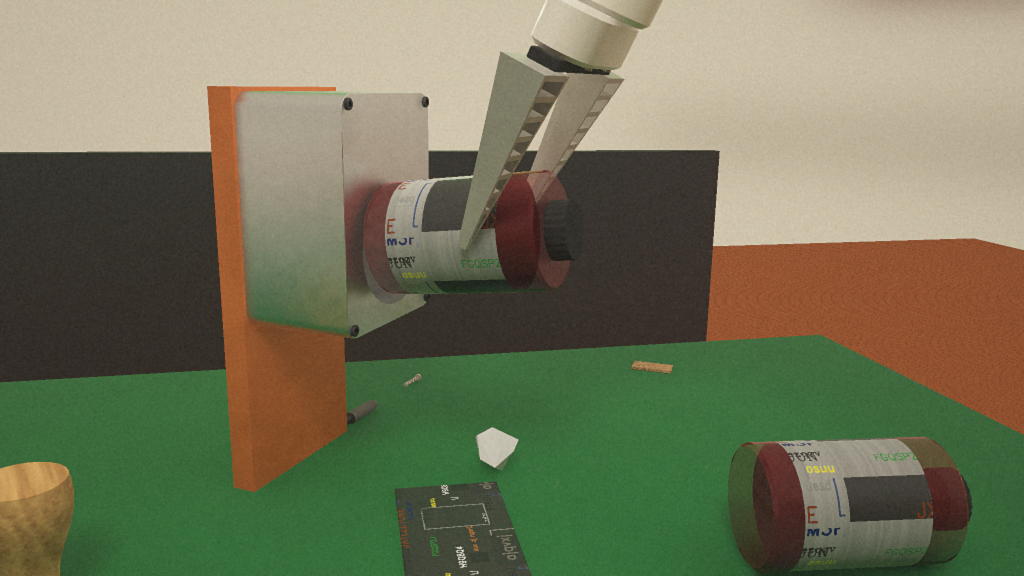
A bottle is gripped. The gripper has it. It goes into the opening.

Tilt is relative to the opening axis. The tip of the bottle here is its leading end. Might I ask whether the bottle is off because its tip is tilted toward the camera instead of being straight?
No
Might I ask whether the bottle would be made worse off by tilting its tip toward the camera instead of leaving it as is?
No
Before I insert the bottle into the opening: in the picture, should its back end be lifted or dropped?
Dropped
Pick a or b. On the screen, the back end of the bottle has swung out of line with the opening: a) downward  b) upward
b
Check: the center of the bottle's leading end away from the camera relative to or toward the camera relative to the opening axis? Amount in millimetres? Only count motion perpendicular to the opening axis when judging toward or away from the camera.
11 mm toward
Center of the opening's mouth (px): (394, 243)
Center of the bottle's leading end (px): (392, 238)
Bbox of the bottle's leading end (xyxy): [363, 186, 417, 290]
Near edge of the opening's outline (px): (363, 241)
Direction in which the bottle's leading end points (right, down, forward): [-0.92, 0.02, 0.39]
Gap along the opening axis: 4 mm
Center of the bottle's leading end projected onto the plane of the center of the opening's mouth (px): (386, 238)
